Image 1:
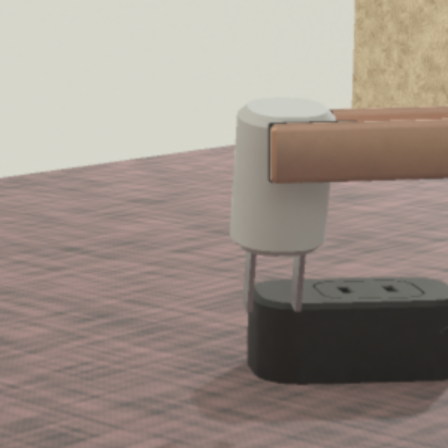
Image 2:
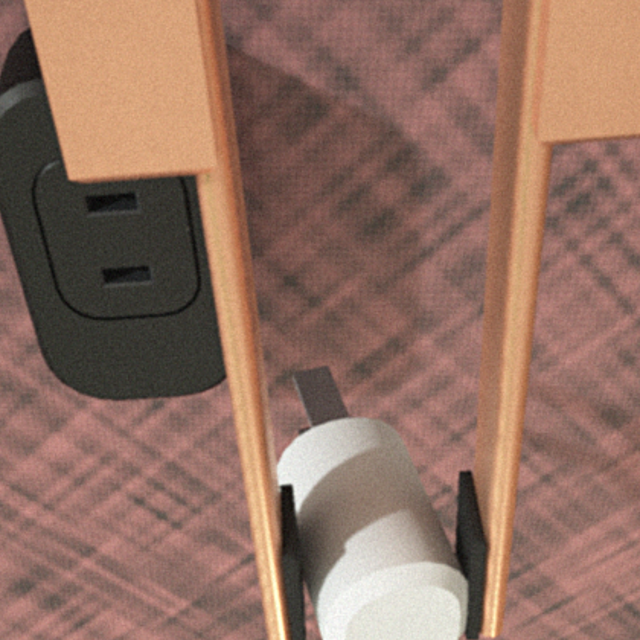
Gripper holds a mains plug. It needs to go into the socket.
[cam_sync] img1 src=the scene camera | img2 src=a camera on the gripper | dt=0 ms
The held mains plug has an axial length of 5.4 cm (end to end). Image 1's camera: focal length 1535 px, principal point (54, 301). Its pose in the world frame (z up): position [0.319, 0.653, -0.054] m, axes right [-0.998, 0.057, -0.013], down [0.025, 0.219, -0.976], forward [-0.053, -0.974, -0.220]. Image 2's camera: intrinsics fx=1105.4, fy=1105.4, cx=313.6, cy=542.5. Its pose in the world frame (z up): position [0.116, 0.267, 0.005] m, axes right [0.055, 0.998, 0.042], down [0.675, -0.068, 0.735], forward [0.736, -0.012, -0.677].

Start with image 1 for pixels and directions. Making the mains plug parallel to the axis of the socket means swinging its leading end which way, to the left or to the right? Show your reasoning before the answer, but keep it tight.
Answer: Leading end at (271, 308)
50 mm back along its center line: (285, 124)
If it were straight, that would be at (275, 116)
The difference has a component of 11.8 px to the right
At about 4.03 px/mm, that's 11.8 / 4.03 = 2.9 mm
Its rear end leans asin(2.9 / 50) = 3° that way, so its leading end points to the left
=> right
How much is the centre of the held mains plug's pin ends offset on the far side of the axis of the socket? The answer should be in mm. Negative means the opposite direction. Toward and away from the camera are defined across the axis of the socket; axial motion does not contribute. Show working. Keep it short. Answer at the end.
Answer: Image 1: leading end at (271, 308), socket at (368, 289)
Image 2: leading end at (312, 400), socket at (119, 241)
Let g be the gap along the axis, d the offset away from image 1's camera, and s the offset to the right in image 1
s ≈ -25.6 mm
In image 1 it looks -5.7 mm out along the axis: 0.98 g + 0.21 d + 0.01 s = -5.7
In image 2 it looks 36.5 mm across the axis (right is positive): -1.0 d - 0.07 s = 36.5
Solving: g = 1.9 mm, d = -34.7 mm
=> -34.7
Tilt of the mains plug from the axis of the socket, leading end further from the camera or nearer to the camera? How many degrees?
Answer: 11° further
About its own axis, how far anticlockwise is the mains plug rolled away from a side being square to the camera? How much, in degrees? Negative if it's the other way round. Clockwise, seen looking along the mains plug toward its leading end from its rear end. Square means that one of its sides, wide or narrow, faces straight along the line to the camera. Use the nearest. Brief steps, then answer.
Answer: Across its leading end, its midline runs from (244, 308) to (298, 307)
Square to the camera, that would run from (244, 306) to (298, 310)
So it's rolled about 13° anticlockwise
=> +13
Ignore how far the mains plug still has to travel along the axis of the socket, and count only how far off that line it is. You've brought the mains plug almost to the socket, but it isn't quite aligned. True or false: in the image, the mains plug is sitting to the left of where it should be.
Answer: True
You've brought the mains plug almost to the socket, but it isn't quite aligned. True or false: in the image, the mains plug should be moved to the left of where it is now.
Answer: False
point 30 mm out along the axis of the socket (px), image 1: (371, 183)
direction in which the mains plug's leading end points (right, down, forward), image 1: [-0.01, 0.91, 0.41]
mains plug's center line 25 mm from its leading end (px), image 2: (349, 495)
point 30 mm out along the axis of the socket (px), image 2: (102, 362)
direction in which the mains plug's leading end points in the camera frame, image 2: [-0.24, -0.70, 0.68]
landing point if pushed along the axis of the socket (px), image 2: (312, 393)
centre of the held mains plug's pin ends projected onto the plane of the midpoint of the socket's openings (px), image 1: (271, 315)
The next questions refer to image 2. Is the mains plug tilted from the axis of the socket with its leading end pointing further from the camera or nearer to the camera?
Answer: further
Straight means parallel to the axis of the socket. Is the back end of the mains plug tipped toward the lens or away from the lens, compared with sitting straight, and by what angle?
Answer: Toward the lens, 2°
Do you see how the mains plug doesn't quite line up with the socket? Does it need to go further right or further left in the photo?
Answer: It needs to go further left.
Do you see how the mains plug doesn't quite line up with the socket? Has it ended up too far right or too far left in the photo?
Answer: It's ended up too far right.
